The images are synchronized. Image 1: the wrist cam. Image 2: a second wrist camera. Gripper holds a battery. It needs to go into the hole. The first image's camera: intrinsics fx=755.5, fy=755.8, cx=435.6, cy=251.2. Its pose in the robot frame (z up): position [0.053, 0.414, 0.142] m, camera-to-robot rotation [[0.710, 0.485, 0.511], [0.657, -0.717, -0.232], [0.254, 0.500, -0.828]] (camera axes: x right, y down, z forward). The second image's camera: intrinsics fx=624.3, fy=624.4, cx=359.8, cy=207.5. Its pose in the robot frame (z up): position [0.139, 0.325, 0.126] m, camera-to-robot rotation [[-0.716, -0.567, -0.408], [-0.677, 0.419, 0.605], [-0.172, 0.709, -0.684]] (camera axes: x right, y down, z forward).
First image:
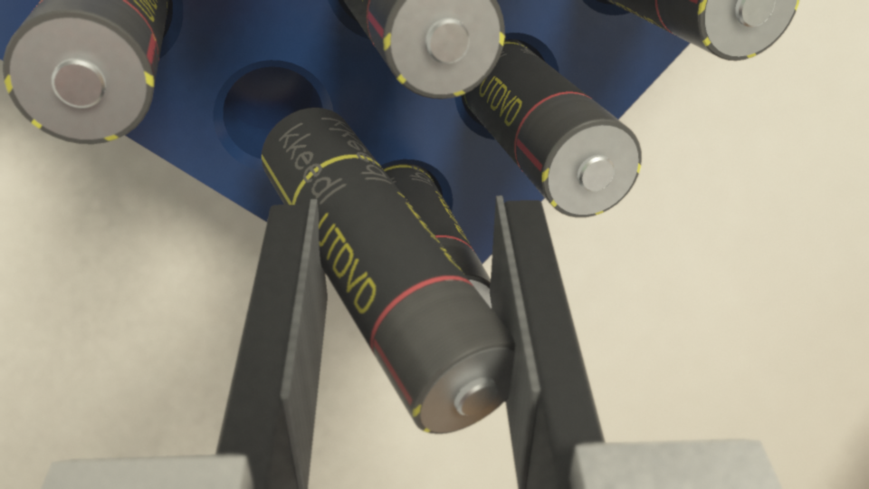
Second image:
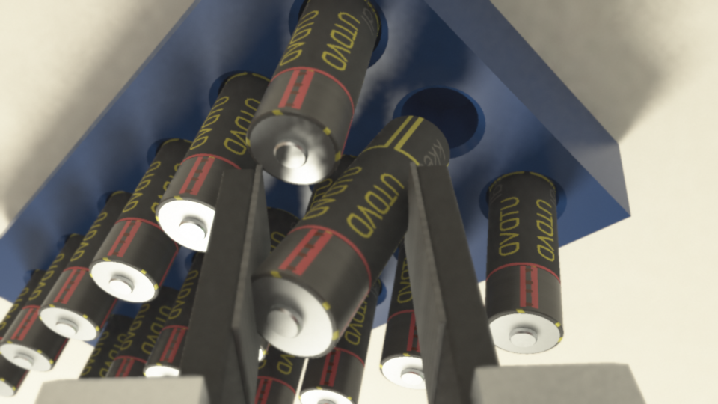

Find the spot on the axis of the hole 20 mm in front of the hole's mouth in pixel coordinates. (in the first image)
(285, 169)
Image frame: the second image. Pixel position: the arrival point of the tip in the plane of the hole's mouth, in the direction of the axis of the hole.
(420, 116)
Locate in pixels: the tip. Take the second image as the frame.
(414, 149)
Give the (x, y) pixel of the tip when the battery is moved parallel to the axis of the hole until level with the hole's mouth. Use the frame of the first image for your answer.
(299, 124)
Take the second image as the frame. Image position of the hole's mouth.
(438, 124)
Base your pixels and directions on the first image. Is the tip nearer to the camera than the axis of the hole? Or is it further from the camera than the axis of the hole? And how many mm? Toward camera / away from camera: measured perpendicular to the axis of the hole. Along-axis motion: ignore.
further, 2 mm
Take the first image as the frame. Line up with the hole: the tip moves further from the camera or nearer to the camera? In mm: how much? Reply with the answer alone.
nearer, 2 mm
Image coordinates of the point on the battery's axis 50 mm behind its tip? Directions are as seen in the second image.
(287, 318)
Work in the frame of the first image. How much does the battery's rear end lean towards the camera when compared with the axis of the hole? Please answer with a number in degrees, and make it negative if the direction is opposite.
-14
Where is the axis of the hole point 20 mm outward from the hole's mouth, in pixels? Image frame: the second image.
(428, 192)
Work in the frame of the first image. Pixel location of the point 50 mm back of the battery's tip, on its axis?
(473, 391)
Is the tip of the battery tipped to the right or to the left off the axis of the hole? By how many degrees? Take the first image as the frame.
left, 12°
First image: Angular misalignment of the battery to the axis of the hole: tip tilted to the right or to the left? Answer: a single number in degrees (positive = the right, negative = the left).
-12
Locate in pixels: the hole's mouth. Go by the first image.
(274, 118)
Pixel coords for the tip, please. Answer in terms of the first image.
(306, 148)
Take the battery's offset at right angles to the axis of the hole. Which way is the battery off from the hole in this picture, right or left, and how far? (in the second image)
Left, 4 mm
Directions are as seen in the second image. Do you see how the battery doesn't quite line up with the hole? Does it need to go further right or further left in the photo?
It needs to go further right.
